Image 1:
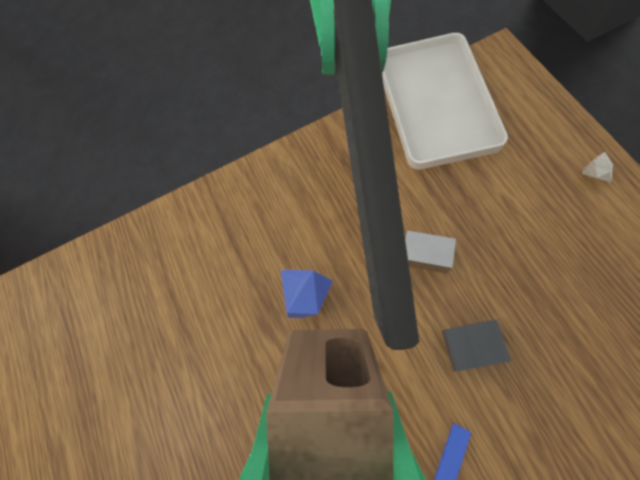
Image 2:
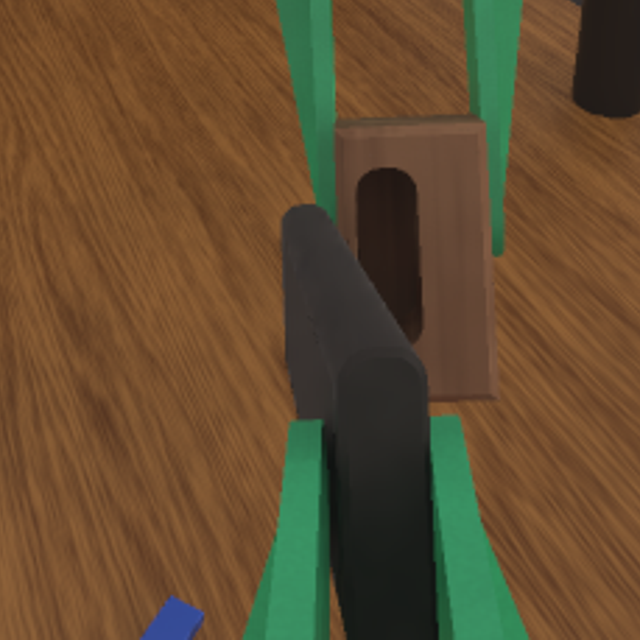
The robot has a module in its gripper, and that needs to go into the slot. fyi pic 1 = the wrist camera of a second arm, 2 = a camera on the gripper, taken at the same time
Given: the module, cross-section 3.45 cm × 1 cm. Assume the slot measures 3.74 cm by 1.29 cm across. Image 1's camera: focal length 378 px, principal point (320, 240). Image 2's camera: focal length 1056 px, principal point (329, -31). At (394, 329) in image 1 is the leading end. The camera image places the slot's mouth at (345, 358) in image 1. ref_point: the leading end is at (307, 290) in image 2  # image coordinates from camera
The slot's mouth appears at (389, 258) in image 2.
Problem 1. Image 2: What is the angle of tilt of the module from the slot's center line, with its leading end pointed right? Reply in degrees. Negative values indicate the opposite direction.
-7.7
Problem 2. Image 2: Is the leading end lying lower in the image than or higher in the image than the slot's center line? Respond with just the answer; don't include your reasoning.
Lower
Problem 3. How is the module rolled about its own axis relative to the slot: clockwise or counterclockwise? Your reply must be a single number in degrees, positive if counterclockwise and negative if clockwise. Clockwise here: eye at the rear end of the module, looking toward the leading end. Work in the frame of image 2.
0.0
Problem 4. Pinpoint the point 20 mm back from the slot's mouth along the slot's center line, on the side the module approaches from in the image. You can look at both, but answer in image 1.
(344, 298)
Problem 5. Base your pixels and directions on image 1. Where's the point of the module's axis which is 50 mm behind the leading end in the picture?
(372, 179)
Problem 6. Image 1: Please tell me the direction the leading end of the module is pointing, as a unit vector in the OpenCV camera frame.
[0.16, 0.98, 0.10]
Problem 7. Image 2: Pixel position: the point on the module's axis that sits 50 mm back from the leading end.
(336, 369)
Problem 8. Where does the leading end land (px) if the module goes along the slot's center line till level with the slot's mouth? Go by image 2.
(309, 281)
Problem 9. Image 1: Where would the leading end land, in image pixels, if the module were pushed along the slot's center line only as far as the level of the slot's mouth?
(394, 352)
